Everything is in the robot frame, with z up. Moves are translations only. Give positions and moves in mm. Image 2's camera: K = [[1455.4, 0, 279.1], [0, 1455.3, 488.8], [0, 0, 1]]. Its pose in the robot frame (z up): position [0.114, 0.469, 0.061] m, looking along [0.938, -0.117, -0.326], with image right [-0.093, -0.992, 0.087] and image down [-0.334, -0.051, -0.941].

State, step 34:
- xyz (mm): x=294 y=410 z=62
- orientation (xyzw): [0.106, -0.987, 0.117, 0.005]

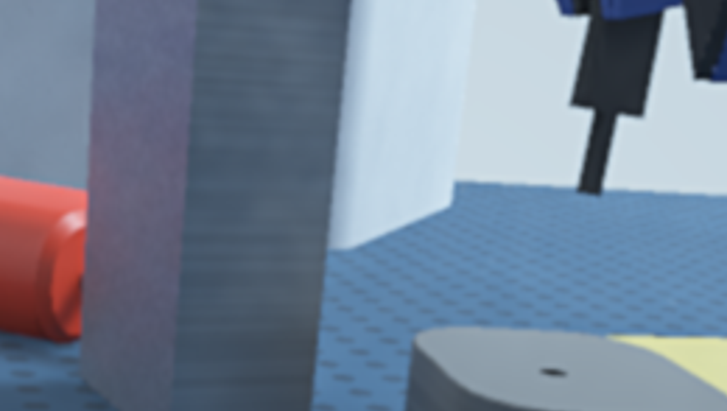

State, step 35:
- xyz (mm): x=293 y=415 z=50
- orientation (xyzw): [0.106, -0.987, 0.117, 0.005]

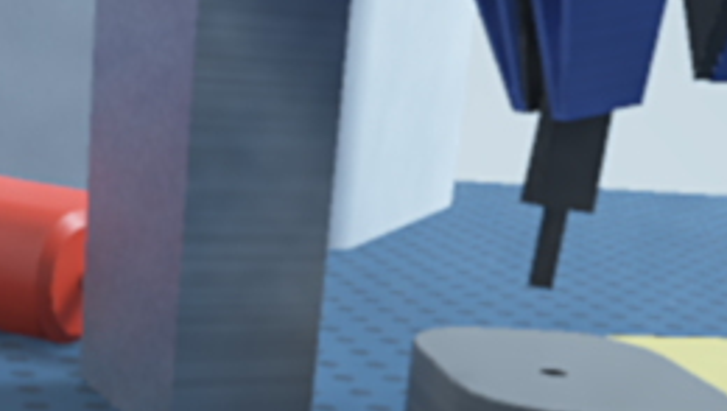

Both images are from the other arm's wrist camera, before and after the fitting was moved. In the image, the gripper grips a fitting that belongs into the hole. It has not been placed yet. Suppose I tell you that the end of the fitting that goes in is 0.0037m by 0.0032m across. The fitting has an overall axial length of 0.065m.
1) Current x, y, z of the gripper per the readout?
x=293 y=415 z=50
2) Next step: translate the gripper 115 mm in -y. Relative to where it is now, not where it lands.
x=0 y=-115 z=0
